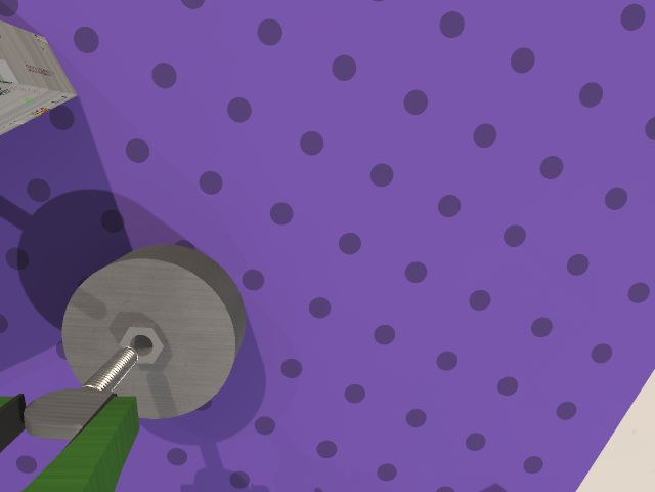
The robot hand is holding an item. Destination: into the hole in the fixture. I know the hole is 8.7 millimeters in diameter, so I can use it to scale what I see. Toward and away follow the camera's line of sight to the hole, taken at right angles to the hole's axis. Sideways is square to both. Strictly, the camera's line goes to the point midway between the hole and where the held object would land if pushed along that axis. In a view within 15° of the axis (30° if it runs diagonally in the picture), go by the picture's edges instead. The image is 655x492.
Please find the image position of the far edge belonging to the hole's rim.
(134, 353)
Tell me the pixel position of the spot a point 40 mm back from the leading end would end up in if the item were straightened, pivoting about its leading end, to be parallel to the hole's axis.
(70, 420)
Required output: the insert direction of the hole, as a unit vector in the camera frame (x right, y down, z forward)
[-0.02, -0.22, 0.98]
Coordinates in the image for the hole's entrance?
(141, 345)
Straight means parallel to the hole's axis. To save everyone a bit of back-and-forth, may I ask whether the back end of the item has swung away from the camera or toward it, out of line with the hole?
Away
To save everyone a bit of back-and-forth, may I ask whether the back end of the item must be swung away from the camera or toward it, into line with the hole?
Toward
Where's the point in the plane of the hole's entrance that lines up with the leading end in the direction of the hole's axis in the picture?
(137, 345)
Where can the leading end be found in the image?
(128, 356)
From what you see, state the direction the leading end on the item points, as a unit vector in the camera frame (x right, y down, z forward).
[0.02, -0.23, 0.97]
